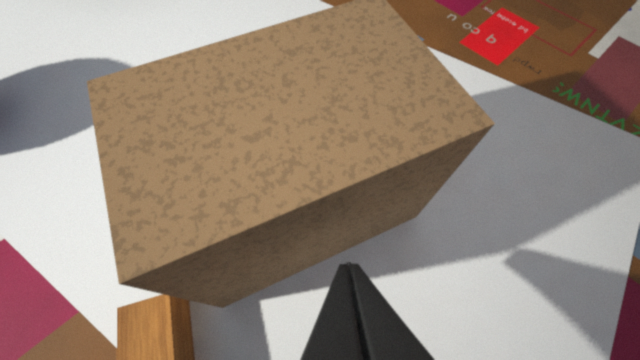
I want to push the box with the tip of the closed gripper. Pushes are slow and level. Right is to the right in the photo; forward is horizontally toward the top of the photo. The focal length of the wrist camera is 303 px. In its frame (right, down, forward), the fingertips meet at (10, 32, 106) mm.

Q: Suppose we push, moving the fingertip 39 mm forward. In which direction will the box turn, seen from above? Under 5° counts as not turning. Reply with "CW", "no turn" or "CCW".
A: CCW
